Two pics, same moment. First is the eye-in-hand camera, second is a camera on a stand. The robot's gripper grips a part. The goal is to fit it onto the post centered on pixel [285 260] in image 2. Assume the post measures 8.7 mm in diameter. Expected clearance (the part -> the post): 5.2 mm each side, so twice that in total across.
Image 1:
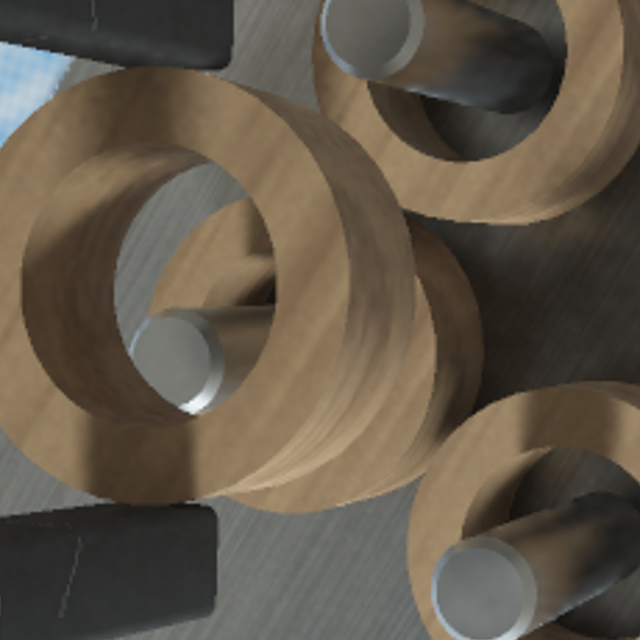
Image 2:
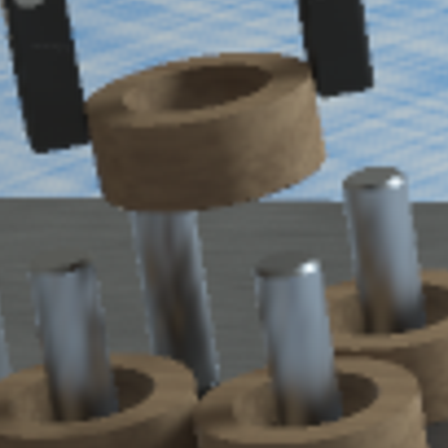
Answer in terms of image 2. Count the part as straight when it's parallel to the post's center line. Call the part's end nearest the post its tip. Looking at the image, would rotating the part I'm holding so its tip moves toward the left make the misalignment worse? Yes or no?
No
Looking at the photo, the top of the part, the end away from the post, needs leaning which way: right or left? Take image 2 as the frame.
right
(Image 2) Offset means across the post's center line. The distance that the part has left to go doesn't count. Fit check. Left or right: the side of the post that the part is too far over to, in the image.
Left
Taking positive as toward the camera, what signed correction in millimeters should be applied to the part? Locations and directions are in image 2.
+9.9 mm
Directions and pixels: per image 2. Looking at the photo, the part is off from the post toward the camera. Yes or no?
No
